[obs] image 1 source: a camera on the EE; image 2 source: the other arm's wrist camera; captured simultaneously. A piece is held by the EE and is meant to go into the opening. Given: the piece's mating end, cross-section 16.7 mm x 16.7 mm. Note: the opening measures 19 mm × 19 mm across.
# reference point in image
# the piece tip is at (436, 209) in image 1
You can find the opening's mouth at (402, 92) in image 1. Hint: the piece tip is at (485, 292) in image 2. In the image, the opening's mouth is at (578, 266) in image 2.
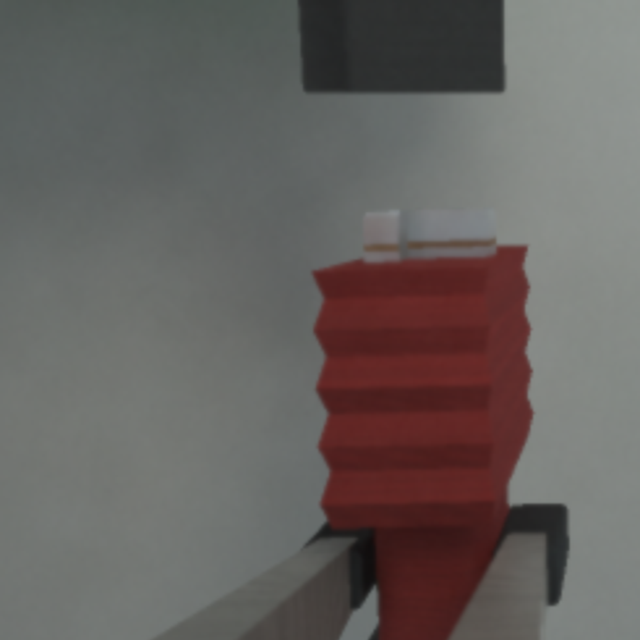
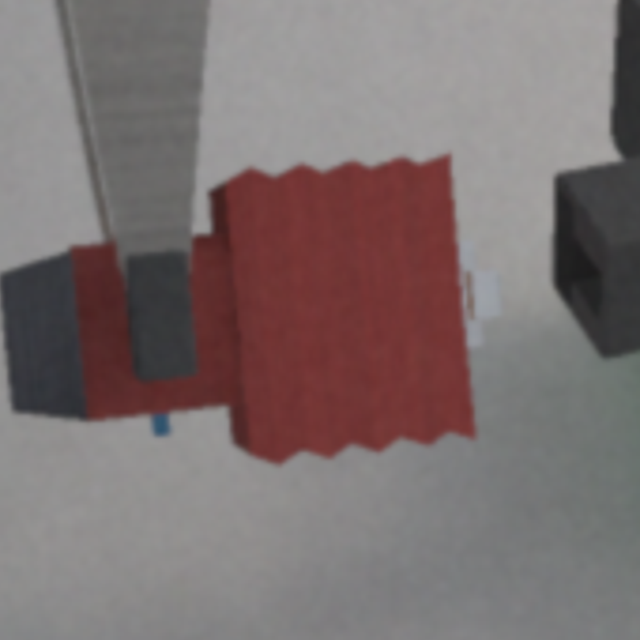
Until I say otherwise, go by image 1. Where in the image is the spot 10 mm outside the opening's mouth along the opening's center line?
(404, 161)

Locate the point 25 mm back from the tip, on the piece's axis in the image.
(441, 376)

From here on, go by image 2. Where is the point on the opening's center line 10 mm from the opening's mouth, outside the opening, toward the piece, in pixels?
(519, 278)

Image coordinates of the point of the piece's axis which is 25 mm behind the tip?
(326, 308)

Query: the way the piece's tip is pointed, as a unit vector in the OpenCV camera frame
[0.89, -0.10, 0.44]

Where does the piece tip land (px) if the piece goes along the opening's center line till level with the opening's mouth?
(588, 270)

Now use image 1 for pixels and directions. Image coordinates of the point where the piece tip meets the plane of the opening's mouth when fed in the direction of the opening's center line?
(432, 93)

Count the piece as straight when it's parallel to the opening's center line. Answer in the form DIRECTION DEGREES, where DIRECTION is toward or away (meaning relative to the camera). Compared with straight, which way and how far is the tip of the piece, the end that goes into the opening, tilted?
away 6.7

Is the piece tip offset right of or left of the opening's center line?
Right

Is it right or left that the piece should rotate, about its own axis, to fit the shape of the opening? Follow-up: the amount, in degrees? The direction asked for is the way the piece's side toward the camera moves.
34.5 deg right

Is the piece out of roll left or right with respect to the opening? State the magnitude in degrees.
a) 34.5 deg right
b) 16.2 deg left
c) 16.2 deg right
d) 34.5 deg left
d

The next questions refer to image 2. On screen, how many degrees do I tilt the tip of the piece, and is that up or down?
6.4°, up
